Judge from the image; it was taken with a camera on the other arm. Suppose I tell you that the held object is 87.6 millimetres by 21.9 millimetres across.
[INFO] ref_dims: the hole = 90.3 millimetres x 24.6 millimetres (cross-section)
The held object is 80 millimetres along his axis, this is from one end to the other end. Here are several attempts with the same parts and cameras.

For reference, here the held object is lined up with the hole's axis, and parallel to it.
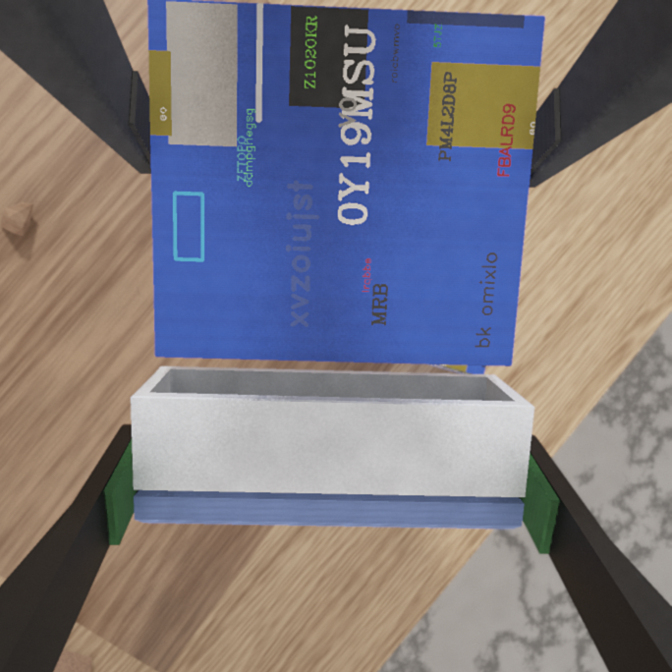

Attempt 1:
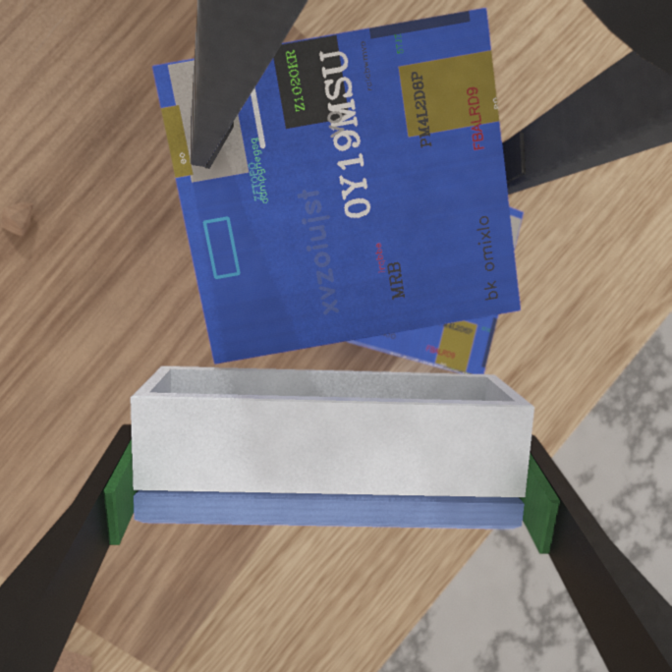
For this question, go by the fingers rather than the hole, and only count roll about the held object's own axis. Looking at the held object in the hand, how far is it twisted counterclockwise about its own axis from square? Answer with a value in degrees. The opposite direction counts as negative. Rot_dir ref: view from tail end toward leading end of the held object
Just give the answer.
-20
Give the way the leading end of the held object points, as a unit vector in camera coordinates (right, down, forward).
[0.17, 0.97, 0.18]

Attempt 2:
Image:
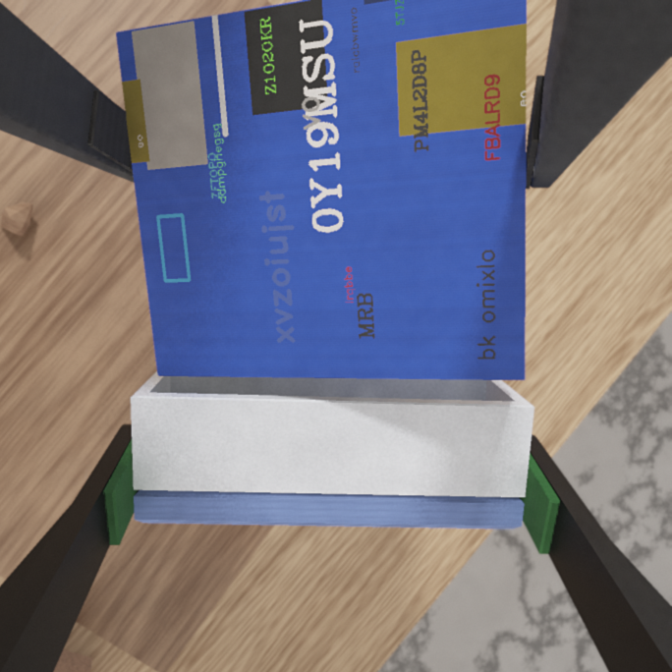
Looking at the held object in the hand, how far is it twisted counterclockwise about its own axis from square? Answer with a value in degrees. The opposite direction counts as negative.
0
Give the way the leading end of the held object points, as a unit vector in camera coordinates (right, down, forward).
[0.06, 0.98, 0.21]

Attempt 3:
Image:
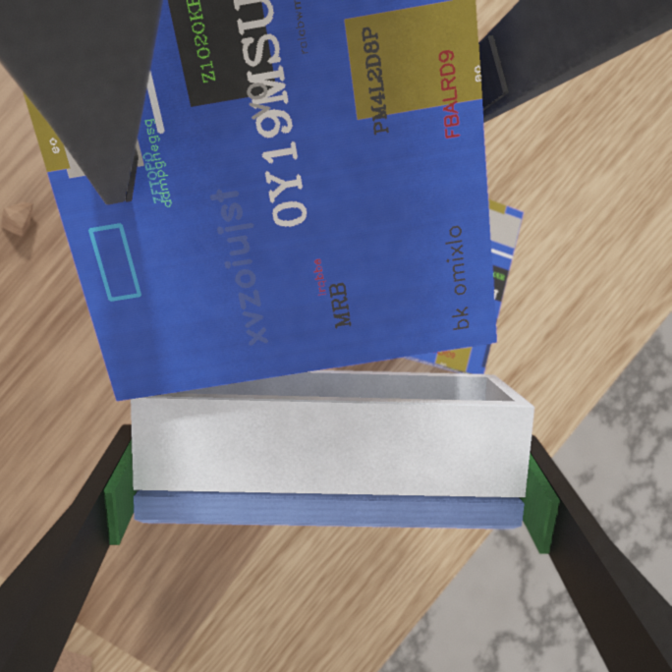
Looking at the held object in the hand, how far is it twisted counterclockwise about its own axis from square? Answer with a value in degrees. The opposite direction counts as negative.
-23
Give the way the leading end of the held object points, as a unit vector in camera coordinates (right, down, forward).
[0.16, 0.92, 0.35]

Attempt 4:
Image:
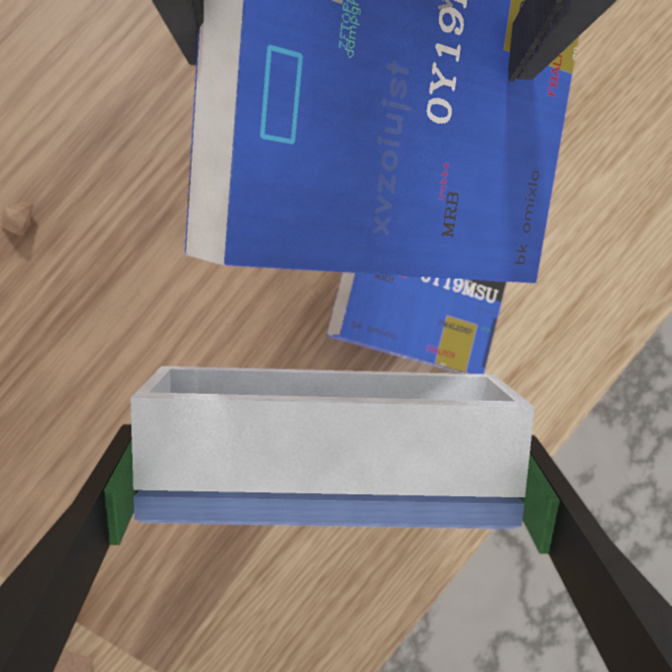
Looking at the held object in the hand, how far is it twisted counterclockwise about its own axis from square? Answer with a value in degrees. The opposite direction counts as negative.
30
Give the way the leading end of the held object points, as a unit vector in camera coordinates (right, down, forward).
[-0.10, 0.98, 0.19]

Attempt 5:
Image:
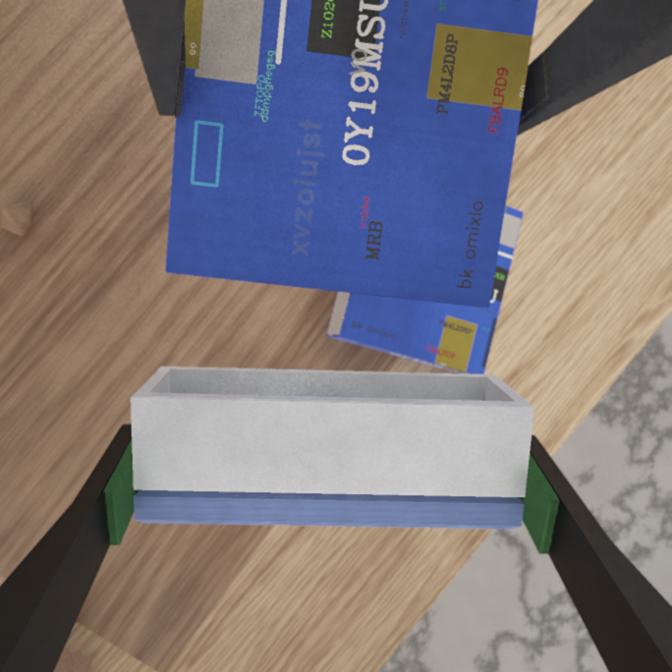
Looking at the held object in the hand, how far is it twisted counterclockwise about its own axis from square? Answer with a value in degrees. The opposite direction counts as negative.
-14
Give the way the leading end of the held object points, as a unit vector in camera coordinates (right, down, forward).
[-0.11, 0.98, 0.17]

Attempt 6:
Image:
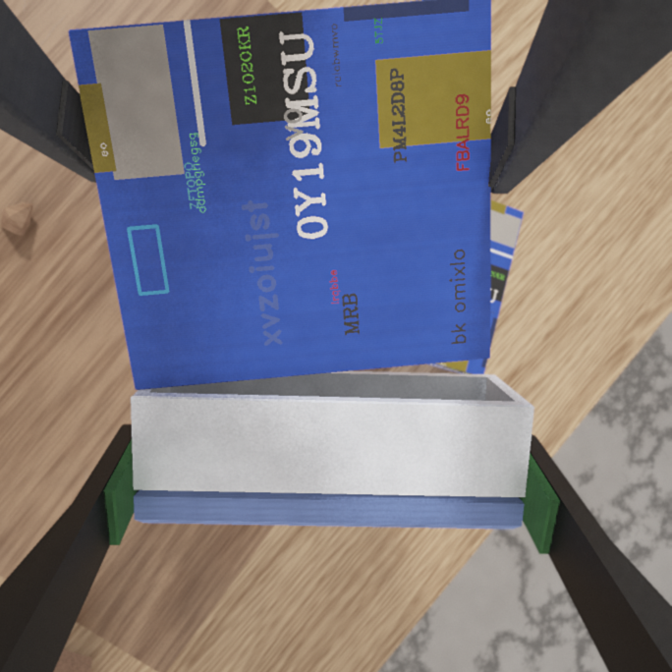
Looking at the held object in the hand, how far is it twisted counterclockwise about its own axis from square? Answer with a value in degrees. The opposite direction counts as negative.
8
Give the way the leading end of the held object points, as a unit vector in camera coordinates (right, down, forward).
[0.08, 0.95, 0.31]

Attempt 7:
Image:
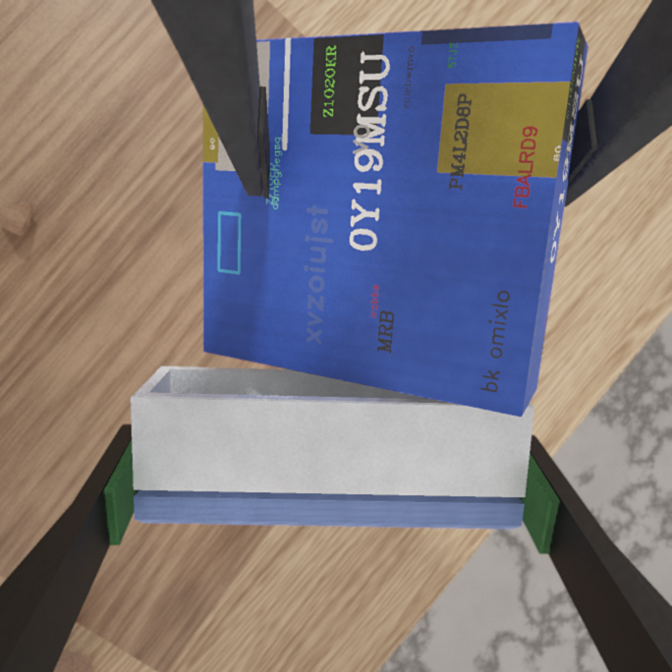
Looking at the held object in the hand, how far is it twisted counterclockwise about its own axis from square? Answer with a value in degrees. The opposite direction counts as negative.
-28
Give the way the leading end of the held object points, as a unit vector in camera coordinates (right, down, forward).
[-0.05, 0.96, 0.26]
